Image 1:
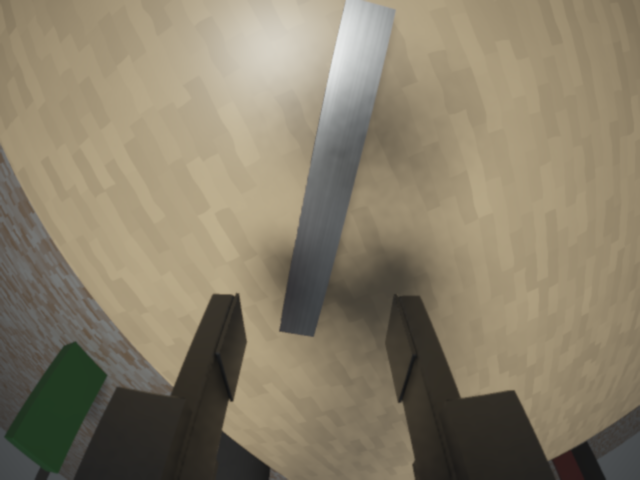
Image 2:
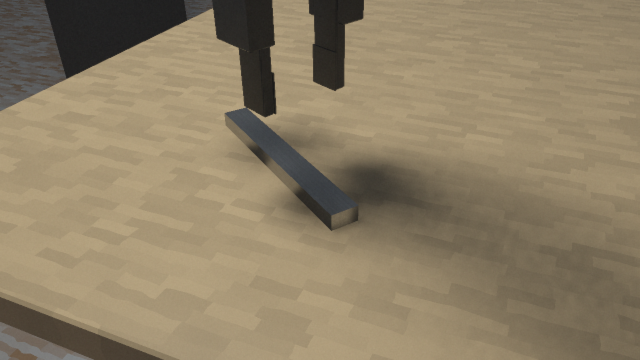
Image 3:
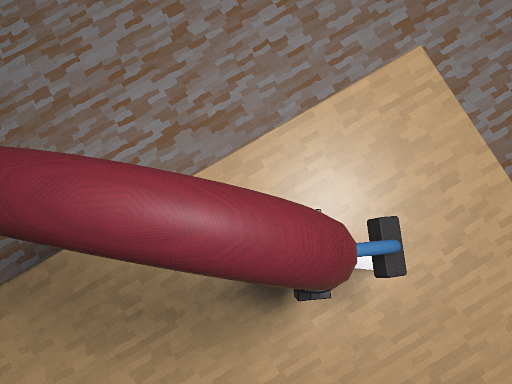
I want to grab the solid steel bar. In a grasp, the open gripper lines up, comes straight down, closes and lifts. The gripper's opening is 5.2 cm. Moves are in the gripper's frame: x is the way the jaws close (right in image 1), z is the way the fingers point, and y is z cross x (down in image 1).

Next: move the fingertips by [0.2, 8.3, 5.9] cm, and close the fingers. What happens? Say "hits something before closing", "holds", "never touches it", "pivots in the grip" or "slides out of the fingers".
never touches it

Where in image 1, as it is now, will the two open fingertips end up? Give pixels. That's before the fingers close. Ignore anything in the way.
[279, 355] and [359, 355]

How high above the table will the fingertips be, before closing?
1.1 cm
